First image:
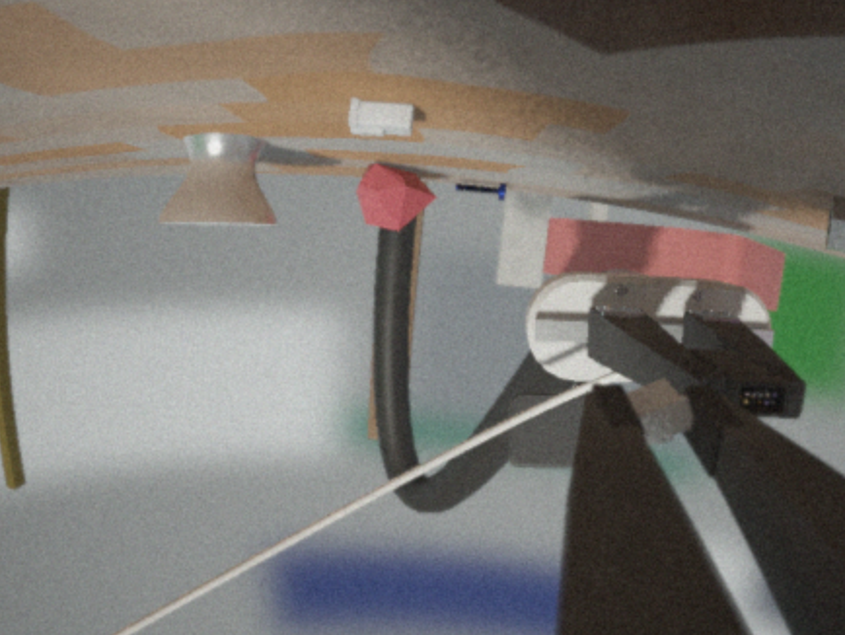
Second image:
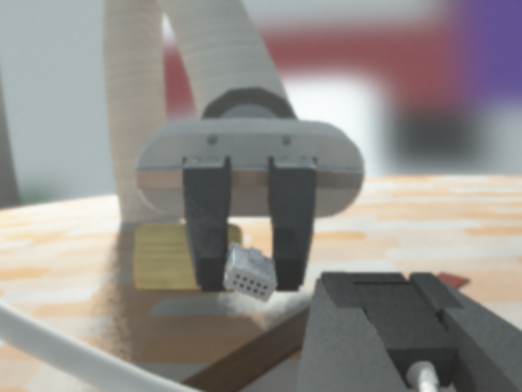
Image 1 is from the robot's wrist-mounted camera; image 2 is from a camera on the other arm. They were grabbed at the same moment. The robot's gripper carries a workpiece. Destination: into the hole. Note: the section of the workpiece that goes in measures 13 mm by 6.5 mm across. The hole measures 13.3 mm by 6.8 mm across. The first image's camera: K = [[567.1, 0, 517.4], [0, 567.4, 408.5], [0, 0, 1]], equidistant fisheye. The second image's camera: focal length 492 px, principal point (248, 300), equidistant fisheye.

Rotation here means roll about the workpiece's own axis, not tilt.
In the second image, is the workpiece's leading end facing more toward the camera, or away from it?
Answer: toward

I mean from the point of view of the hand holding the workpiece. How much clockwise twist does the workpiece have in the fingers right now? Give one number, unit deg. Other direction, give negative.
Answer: -23

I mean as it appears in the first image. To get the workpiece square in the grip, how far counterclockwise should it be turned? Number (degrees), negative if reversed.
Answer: -23

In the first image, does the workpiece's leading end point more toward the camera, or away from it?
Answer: away
